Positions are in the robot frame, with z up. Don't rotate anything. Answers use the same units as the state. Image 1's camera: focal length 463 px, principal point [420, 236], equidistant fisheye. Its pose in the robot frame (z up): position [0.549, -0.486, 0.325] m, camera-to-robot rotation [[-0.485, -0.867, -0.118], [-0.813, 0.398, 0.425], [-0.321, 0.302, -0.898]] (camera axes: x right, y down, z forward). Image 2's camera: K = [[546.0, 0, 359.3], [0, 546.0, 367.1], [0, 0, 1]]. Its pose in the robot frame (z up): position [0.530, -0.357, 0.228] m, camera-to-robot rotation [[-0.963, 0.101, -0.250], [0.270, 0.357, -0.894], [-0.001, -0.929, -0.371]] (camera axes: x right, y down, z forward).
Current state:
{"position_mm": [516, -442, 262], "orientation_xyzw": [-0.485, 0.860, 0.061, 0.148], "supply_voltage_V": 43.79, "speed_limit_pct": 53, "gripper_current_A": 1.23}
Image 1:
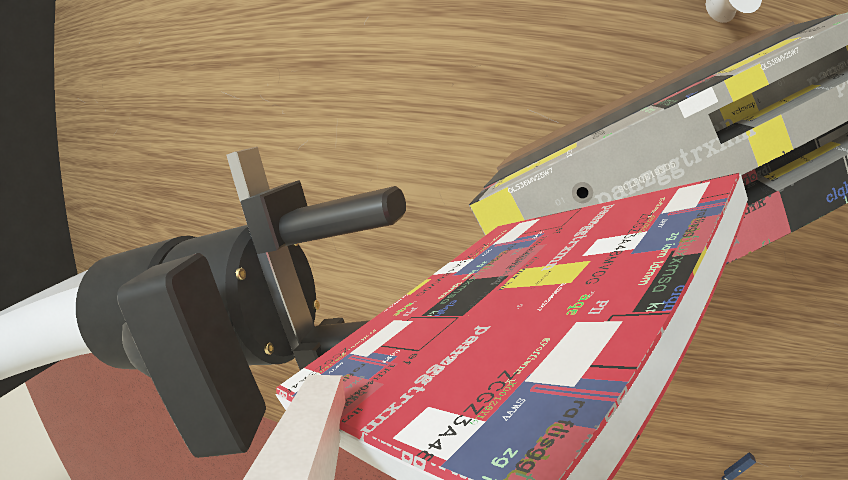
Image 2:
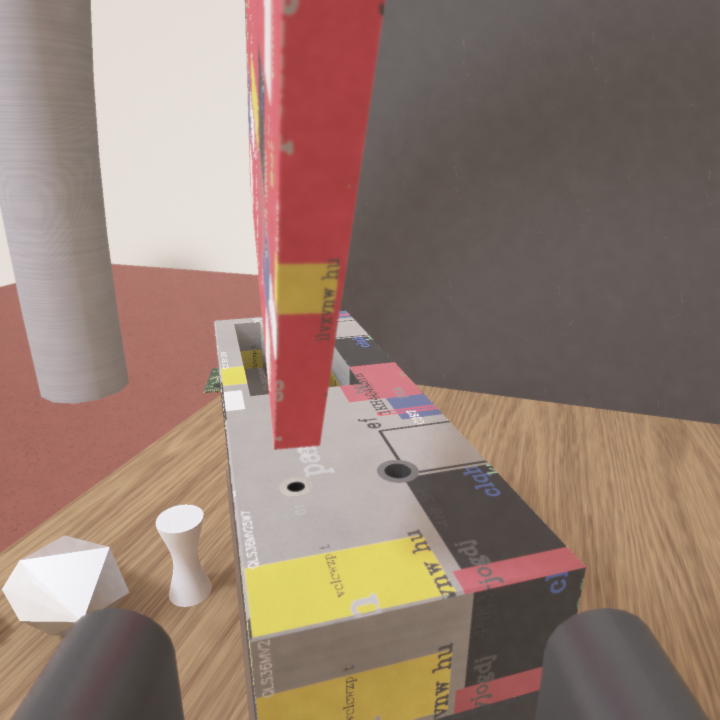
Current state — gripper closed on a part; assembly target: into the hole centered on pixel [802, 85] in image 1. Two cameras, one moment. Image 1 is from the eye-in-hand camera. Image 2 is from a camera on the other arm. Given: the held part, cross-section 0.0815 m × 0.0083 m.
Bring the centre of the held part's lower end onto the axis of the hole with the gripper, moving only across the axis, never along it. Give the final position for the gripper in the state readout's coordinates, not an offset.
[515, -534, 262]
